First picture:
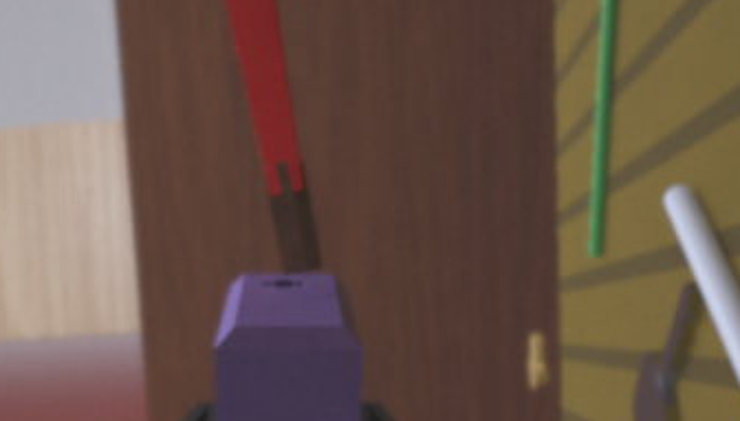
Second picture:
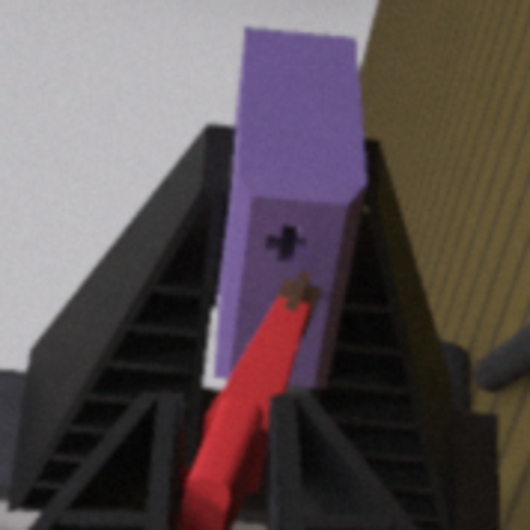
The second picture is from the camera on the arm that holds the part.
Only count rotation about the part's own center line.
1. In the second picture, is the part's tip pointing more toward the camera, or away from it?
away
